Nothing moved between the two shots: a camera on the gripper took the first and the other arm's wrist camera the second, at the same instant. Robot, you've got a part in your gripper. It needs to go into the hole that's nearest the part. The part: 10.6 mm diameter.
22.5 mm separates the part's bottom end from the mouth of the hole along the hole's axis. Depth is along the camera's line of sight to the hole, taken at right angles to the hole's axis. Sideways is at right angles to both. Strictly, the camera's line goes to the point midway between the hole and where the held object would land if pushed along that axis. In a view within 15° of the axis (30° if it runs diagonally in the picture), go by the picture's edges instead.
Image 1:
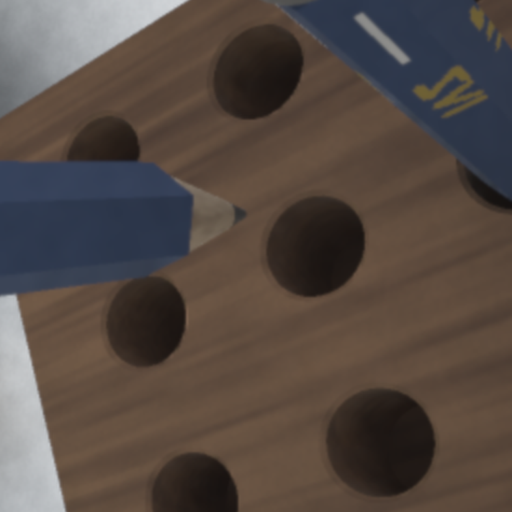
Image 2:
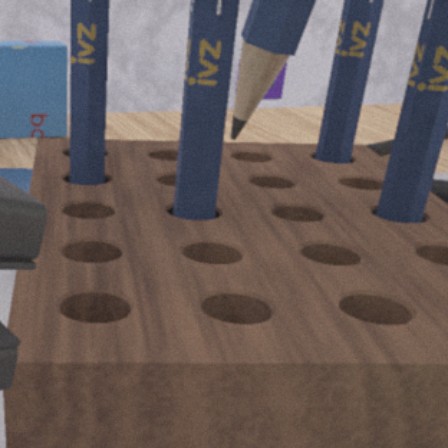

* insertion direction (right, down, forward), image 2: [-0.03, 0.85, 0.52]
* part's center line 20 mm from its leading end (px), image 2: (272, 30)
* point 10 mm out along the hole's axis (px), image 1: (277, 228)
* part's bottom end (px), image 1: (242, 214)
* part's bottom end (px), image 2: (232, 139)
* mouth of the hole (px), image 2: (212, 251)
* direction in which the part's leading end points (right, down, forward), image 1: [0.66, -0.12, 0.74]
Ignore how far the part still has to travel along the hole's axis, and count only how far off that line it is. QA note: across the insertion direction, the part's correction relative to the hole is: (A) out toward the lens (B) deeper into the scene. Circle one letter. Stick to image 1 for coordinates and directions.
B
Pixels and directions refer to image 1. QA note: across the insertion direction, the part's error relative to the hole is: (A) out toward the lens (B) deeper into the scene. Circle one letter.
A
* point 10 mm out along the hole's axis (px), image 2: (217, 204)
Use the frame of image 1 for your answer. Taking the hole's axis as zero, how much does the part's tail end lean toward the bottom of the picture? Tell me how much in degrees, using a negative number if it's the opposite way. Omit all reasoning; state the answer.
13
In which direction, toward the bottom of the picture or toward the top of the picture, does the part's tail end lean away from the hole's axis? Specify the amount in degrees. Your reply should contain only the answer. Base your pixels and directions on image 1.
down, 13 degrees
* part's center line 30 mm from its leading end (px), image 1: (65, 225)
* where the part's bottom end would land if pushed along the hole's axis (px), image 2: (219, 248)
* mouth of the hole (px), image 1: (312, 245)
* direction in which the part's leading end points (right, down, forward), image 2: [-0.24, 0.76, 0.60]
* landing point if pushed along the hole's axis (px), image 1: (326, 253)
